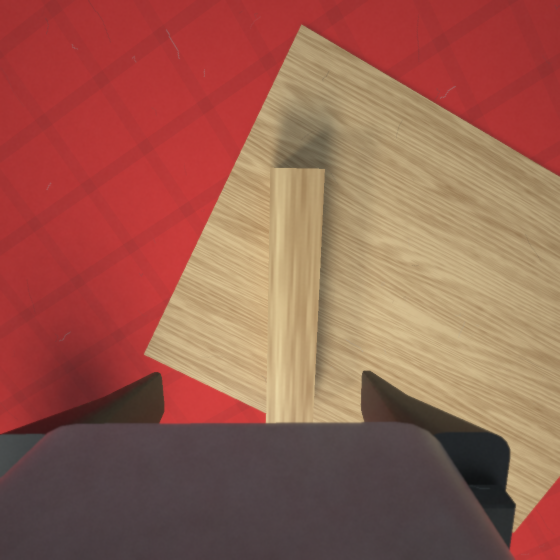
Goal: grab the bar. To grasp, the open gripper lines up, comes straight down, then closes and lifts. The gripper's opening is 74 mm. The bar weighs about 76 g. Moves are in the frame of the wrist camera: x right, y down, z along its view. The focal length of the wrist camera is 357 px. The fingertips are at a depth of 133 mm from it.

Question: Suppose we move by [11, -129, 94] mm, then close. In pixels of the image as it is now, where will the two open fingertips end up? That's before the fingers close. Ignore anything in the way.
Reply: [229, 144] and [345, 141]

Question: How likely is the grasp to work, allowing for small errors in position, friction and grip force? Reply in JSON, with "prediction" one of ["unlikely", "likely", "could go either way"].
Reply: {"prediction": "unlikely"}
